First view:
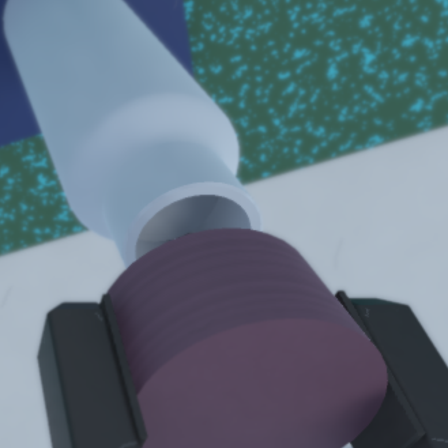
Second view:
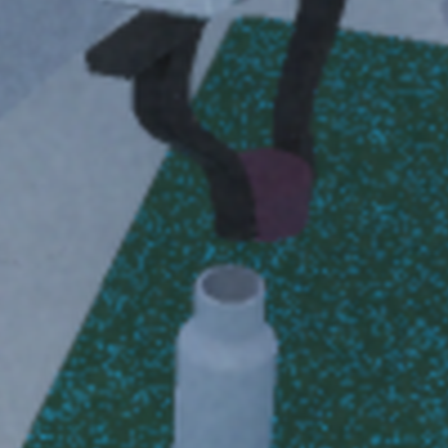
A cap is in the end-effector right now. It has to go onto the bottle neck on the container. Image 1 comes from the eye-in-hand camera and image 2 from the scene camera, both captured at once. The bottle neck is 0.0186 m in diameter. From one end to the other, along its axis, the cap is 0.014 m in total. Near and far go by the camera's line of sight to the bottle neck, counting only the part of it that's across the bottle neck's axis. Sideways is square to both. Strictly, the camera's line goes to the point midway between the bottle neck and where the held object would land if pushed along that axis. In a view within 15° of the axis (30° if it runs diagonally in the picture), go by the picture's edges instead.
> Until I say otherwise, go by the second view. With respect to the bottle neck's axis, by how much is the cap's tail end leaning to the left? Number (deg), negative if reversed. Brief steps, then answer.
Leading end at [265, 216]
10 mm back along its center line: [267, 185]
If it were straight, that would be at [267, 185]
The difference has a component of 0.0 px to the left
At about 3.88 px/mm, that's 0.0 / 3.88 = 0.0 mm
Its tail end leans asin(0.0 / 10) = 0° that way
Answer: 0
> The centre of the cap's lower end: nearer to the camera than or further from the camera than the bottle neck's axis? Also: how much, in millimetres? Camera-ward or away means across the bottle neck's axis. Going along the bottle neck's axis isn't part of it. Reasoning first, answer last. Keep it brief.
The second view: leading end at [265, 216], bottle neck at [230, 285]
The first view: leading end at [201, 313], bottle neck at [192, 242]
Let g be the gap along the axis, d the offset away from the second view's camera, and s the offset to the right in the second view
s ≈ 7.9 mm
In the second view it looks 18.3 mm out along the axis: 0.8 g + 0.6 d = 18.3
In the first view it looks -2.9 mm across the axis (right is positive): -1.0 d + 0.07 s = -2.9
Solving: g = 20.3 mm, d = 3.5 mm
Answer: 3.5 mm further
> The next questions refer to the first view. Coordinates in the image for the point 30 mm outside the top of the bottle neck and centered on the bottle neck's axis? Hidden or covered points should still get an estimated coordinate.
[294, 413]
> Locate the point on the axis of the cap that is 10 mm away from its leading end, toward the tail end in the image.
[237, 381]
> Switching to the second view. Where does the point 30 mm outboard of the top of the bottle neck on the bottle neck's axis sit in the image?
[235, 192]
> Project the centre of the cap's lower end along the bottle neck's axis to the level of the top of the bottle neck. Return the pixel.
[261, 279]
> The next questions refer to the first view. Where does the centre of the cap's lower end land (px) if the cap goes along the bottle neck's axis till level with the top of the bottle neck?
[146, 212]
